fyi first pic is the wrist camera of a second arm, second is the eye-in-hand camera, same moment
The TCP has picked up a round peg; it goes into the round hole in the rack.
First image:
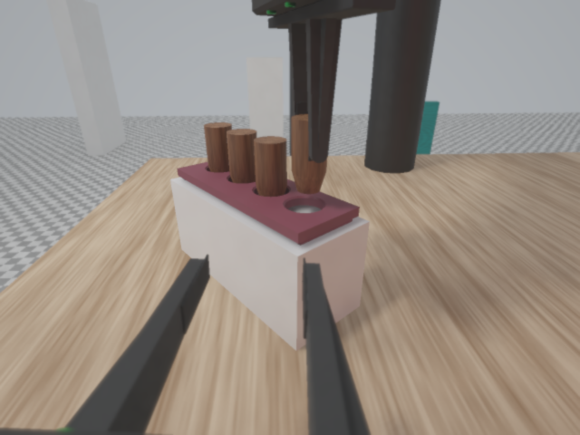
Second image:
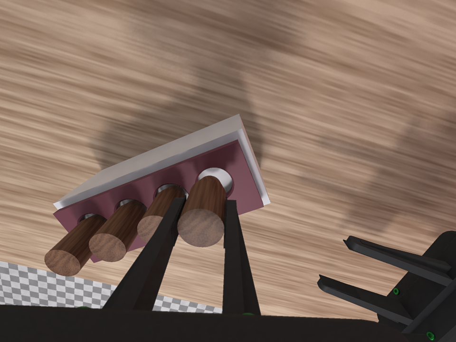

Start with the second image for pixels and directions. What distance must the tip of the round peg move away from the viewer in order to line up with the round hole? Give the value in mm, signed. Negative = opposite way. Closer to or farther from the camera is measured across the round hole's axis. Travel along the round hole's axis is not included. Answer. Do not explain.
+3.0
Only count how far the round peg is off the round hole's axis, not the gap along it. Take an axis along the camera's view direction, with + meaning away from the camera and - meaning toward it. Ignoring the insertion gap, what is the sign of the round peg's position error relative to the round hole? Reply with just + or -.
-
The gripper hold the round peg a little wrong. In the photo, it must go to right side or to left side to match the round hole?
Right side
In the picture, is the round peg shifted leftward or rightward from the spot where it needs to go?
It's shifted leftward.
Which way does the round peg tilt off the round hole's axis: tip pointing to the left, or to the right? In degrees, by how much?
0 deg
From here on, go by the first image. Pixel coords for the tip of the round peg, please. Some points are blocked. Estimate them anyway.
(308, 189)
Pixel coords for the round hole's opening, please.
(304, 203)
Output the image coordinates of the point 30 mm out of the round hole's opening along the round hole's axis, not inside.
(305, 157)
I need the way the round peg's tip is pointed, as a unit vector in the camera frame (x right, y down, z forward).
[0.00, 0.90, 0.44]
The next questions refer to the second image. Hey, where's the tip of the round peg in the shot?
(210, 185)
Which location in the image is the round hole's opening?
(214, 185)
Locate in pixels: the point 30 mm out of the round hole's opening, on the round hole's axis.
(210, 208)
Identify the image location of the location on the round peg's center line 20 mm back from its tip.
(206, 201)
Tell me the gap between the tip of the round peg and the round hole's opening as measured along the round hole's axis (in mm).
8.2 mm
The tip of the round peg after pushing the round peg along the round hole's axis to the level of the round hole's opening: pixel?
(211, 180)
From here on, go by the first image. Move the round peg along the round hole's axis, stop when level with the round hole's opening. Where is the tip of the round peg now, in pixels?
(308, 201)
